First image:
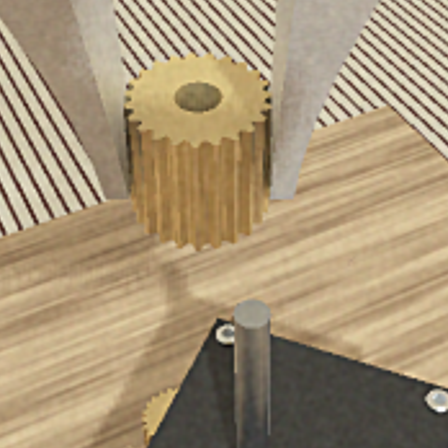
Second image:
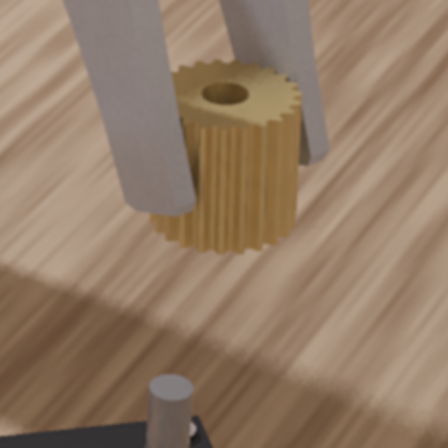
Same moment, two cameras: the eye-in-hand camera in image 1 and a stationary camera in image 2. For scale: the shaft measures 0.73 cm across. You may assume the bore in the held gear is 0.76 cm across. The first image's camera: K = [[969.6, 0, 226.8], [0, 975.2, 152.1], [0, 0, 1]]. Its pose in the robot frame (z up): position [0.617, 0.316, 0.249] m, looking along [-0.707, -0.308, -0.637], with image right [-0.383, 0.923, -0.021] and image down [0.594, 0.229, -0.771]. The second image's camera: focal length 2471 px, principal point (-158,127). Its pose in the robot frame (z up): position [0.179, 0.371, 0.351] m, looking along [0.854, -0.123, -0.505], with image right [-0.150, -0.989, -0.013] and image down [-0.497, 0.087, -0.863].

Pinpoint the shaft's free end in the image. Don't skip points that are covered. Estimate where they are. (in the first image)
(252,313)
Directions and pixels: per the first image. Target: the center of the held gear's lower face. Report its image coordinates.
(200,199)
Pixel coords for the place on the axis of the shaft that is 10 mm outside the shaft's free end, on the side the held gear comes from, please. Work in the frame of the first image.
(251,277)
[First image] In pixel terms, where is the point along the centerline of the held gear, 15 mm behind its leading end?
(199,133)
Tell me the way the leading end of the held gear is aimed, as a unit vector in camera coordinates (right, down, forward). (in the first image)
[0.00, 0.75, 0.67]
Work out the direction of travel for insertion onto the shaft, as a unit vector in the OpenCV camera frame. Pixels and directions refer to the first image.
[0.02, 0.77, 0.64]
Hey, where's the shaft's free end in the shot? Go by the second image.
(171,387)
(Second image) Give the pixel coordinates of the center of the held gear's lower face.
(222,216)
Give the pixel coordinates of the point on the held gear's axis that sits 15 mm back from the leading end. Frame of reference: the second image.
(224,135)
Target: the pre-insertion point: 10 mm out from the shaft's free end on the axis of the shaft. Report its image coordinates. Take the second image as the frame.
(174,337)
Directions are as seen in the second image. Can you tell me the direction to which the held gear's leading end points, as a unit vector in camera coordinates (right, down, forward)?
[0.05, 0.87, 0.48]
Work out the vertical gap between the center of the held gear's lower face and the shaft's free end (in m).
0.0302
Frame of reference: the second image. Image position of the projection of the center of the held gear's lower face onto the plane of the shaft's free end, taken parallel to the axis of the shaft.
(210,368)
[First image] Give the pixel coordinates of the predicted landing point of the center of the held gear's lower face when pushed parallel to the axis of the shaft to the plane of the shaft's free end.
(206,316)
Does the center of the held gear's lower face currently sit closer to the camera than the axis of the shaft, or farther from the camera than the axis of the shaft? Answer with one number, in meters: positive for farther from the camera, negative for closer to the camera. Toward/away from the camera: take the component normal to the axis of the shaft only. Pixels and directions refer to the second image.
+0.0061
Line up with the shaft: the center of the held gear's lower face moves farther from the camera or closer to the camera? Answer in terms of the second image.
Closer
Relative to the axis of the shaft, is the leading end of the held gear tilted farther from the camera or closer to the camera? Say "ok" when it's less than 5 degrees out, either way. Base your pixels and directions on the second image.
ok
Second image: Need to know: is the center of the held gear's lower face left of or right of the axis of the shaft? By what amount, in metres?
0.0063 m right
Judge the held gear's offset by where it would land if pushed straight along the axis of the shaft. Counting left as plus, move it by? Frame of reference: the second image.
6.3 mm
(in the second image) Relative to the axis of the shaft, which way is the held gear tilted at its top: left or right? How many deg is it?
2 degrees left
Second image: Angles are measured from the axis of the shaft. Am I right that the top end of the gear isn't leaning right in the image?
Yes
